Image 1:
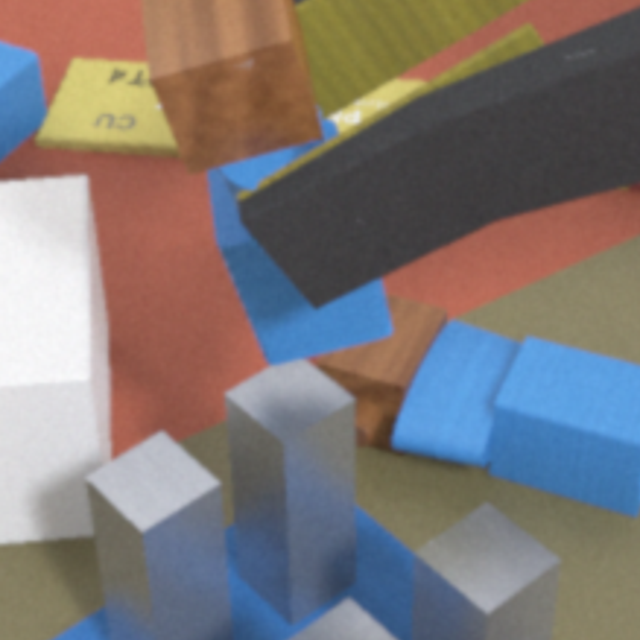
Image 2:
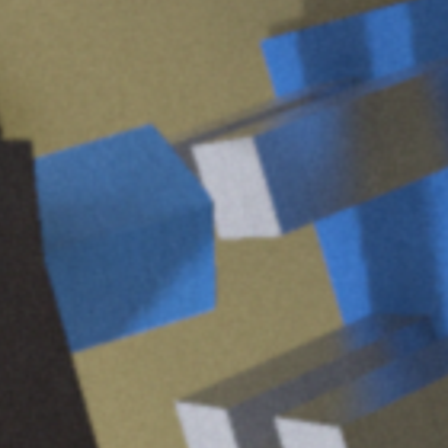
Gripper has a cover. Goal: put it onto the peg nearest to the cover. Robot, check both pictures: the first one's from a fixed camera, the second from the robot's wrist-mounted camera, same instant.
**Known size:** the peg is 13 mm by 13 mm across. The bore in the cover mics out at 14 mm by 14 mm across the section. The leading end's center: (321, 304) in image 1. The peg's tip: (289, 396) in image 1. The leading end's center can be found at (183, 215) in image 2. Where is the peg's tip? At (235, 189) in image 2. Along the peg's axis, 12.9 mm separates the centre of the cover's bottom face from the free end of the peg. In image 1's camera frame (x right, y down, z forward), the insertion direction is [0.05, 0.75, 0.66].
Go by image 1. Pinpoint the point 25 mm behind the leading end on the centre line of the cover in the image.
(276, 180)
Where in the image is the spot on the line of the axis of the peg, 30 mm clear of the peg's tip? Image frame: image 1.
(283, 229)
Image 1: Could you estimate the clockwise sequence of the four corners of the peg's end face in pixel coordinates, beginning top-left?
(224, 393), (295, 351), (355, 398), (284, 443)
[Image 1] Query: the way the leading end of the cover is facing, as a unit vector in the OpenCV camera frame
[0.27, 0.63, 0.73]
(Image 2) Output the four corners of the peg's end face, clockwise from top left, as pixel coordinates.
(192, 146), (252, 137), (281, 235), (219, 238)
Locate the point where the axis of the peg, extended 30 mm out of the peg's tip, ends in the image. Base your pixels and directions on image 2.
(40, 265)
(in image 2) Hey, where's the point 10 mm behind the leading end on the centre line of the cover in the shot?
(106, 238)
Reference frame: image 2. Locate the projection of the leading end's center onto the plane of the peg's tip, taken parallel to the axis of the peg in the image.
(266, 183)
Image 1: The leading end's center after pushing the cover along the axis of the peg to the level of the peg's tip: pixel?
(323, 372)
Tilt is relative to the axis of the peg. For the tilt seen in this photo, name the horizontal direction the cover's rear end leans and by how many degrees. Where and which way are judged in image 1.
Left, 12.5°
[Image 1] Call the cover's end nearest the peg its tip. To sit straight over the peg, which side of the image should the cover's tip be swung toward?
Left
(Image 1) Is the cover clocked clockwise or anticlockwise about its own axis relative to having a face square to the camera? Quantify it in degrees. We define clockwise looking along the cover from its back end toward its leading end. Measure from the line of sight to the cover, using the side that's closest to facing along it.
7.3° clockwise
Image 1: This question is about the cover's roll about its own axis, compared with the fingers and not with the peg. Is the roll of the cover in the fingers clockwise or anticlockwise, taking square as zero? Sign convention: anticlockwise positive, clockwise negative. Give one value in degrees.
-1.2
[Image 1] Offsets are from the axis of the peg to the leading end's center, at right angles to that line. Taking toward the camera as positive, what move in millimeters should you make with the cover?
5 mm
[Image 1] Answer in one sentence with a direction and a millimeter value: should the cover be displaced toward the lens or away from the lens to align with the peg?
It should be displaced 5 mm toward the lens.
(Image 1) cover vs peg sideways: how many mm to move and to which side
5 mm, left
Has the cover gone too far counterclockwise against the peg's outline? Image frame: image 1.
No
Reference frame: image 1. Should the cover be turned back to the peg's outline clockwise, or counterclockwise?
counterclockwise
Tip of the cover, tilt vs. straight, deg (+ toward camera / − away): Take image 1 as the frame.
-8.2°
